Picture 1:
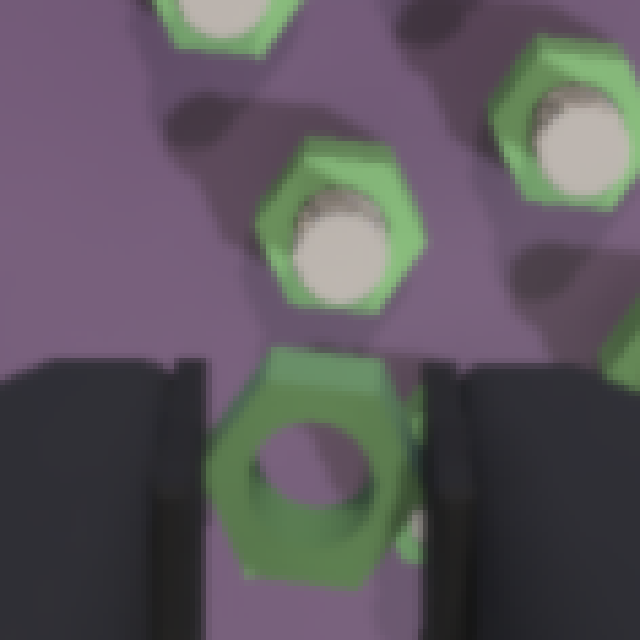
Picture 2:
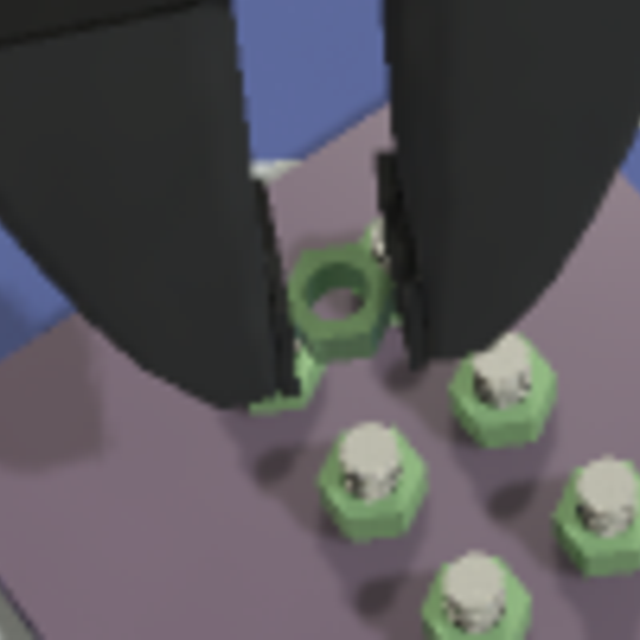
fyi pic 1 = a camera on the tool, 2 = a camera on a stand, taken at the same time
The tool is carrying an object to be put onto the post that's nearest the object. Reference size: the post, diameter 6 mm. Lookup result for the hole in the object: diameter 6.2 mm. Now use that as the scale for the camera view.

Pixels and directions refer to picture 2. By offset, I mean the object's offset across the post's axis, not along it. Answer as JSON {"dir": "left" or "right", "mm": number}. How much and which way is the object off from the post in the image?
{"dir": "left", "mm": 1}

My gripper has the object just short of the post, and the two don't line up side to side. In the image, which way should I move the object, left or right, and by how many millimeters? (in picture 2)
Right, 1 mm

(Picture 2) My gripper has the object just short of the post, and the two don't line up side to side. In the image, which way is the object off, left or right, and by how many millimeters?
Left, 1 mm

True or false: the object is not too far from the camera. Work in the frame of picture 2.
True

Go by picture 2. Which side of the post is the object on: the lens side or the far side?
the lens side

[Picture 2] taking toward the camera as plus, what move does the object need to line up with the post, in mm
-1 mm
